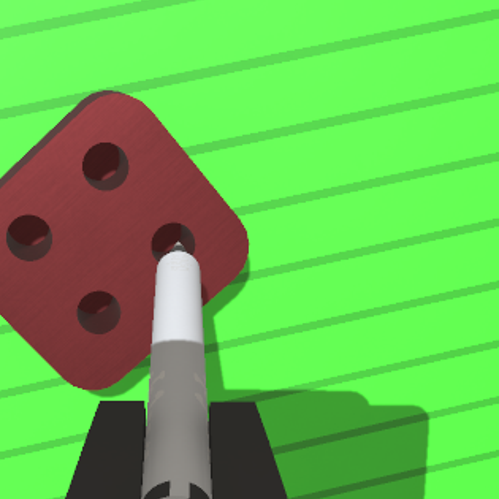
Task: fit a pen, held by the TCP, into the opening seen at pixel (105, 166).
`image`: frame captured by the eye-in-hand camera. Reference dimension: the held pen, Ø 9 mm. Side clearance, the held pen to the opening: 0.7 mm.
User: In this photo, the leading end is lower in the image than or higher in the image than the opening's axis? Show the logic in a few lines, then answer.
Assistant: Leading end at (178, 243), opening at (105, 166)
Gap along the axis ≈ 7.4 mm
Pushed straight in, it lands at (173, 238)
Its miss has a component of 72.7 px down in the image
Scale that way ≈ 4.55 px/mm
Offset = 72.7 / 4.55 = 16.0 mm
=> lower

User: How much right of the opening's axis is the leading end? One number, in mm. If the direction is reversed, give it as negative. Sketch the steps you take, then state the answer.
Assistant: Leading end at (178, 243), opening at (105, 166)
Gap along the axis ≈ 7.4 mm
Pushed straight in, it lands at (173, 238)
Its miss has a component of 67.0 px right
Scale that way ≈ 4.4 px/mm
Offset = 67.0 / 4.4 = 15.2 mm
=> 15.2

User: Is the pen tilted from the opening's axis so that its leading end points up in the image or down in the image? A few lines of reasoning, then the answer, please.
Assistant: Leading end at (178, 243)
50 mm back along its center line: (177, 327)
If it were straight, that would be at (221, 293)
The difference has a component of 33.6 px down in the image
At about 5.54 px/mm, that's 33.6 / 5.54 = 6.1 mm
Its rear end leans asin(6.1 / 50) = 7° that way, so its leading end points up in the image
=> up

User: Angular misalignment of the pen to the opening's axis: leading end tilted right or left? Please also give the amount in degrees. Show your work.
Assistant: Leading end at (178, 243)
50 mm back along its center line: (177, 327)
If it were straight, that would be at (221, 293)
The difference has a component of 42.6 px left
At about 5.55 px/mm, that's 42.6 / 5.55 = 7.7 mm
Its rear end leans asin(7.7 / 50) = 9° that way, so its leading end points right
=> right, 9°

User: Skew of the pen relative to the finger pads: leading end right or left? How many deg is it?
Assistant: 0°
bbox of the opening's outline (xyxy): [82, 142, 128, 190]
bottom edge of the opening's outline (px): (106, 190)
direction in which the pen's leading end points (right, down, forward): [0.01, -0.50, 0.86]
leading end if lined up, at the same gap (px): (108, 170)
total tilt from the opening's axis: 11°
